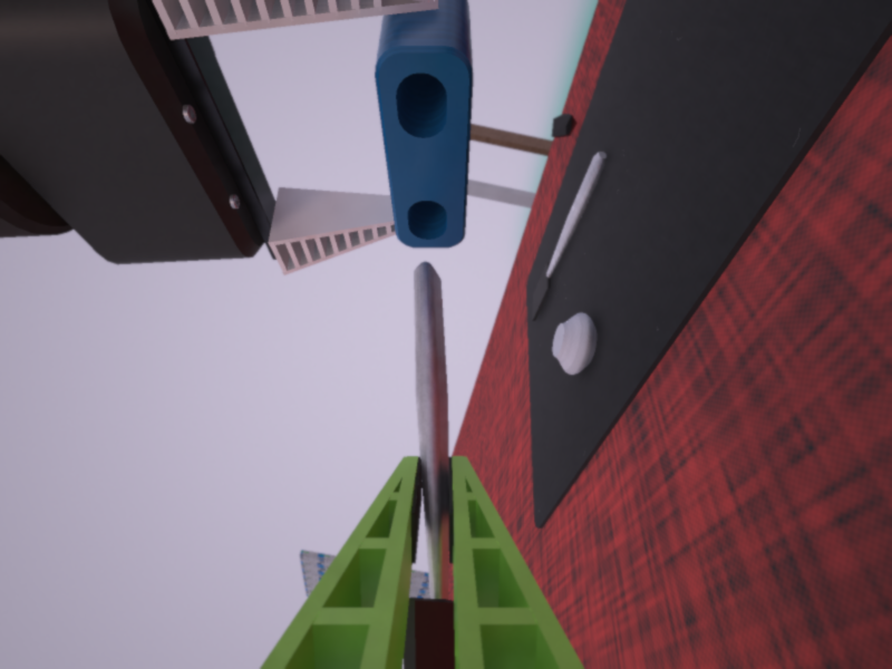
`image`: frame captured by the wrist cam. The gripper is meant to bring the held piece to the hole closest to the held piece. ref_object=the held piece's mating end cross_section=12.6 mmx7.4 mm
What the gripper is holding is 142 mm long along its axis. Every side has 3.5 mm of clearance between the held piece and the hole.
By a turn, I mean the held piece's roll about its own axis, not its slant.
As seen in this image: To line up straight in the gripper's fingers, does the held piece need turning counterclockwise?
No

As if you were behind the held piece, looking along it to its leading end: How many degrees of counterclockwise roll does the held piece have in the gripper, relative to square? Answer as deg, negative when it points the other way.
+24

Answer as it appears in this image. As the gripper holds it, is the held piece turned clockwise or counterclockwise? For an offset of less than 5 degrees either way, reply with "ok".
Counterclockwise
